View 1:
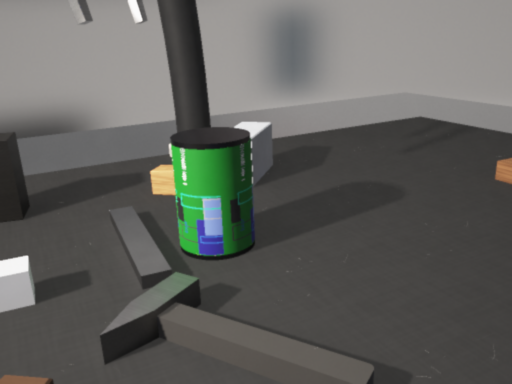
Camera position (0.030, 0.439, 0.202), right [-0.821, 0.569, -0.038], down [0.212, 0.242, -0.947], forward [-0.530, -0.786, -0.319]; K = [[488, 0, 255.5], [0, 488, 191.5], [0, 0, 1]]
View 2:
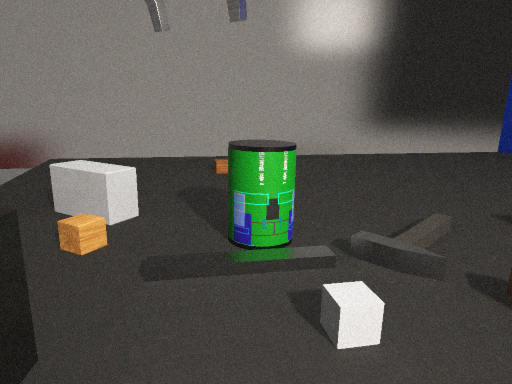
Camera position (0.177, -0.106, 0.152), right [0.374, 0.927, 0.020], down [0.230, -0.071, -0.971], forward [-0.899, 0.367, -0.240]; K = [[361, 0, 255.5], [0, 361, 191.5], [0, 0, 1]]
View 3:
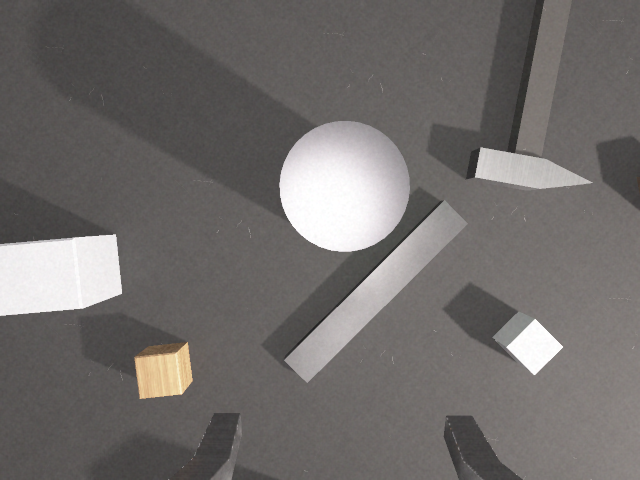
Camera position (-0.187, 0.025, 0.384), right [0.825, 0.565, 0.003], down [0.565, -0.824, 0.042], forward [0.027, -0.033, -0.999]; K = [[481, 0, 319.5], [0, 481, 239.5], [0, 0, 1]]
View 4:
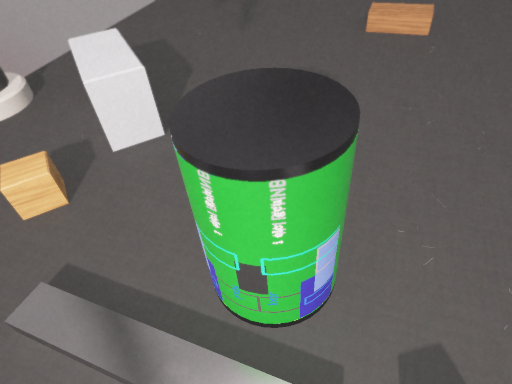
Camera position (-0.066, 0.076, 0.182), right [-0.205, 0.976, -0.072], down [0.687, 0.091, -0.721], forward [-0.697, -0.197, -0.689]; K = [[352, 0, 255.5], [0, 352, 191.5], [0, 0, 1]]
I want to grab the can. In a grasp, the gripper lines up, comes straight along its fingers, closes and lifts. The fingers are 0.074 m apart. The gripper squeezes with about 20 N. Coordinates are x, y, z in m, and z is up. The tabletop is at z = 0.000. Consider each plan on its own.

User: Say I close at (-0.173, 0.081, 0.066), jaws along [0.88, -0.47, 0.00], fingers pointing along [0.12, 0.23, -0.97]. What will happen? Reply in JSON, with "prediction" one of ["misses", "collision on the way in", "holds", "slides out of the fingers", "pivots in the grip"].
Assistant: {"prediction": "slides out of the fingers"}

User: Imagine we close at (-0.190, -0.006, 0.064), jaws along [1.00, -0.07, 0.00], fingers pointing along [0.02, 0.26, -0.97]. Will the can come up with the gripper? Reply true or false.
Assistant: false

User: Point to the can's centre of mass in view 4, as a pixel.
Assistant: (269, 206)
